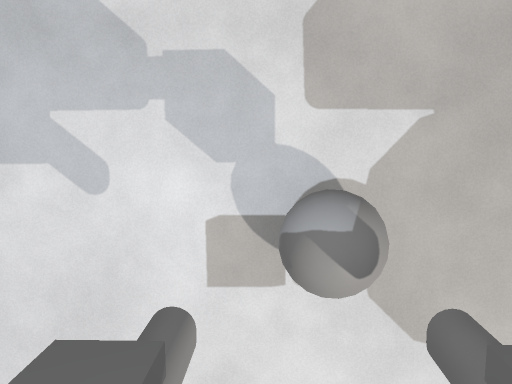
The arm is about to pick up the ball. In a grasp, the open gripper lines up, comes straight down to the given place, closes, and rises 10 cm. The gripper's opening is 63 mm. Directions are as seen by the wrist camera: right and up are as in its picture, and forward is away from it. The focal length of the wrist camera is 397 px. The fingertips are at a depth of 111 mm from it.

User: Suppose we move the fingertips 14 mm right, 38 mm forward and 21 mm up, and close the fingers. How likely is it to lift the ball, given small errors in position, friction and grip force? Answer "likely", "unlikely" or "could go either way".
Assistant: likely
